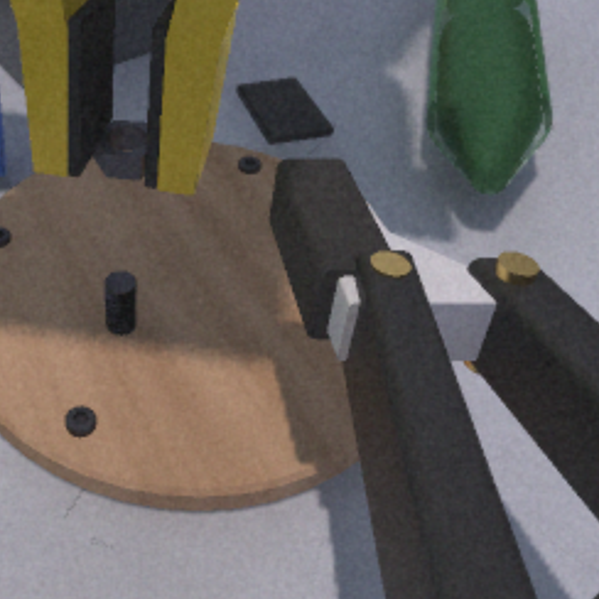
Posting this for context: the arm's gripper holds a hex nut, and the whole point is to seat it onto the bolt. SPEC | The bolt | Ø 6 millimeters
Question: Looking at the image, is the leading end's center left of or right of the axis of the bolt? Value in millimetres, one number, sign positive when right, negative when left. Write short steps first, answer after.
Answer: Leading end at (126, 162), bolt at (120, 281)
Gap along the axis ≈ 23.9 mm
Pushed straight on, it lands at (127, 263)
Its miss has a component of 7.0 px right
Scale that way ≈ 5.45 px/mm
Offset = 7.0 / 5.45 = 1.3 mm
Answer: 1.3

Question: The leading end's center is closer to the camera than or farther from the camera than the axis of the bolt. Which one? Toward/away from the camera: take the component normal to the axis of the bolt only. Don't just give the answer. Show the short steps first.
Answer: Leading end at (126, 162), bolt at (120, 281)
Gap along the axis ≈ 23.9 mm
Pushed straight on, it lands at (127, 263)
Its miss has a component of 17.9 px farther from the camera
Scale that way ≈ 3.93 px/mm
Offset = 17.9 / 3.93 = 4.6 mm
Answer: Farther

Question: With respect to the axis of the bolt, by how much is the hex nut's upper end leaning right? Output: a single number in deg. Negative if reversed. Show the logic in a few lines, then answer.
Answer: Leading end at (126, 162)
10 mm back along its center line: (127, 113)
If it were straight, that would be at (126, 113)
The difference has a component of 1.8 px right
At about 6.26 px/mm, that's 1.8 / 6.26 = 0.3 mm
Its upper end leans asin(0.3 / 10) = 2° that way, so its leading end points left
Answer: 2

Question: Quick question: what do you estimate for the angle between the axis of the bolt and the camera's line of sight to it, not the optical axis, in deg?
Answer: 44°

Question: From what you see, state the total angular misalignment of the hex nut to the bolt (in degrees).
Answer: 2°
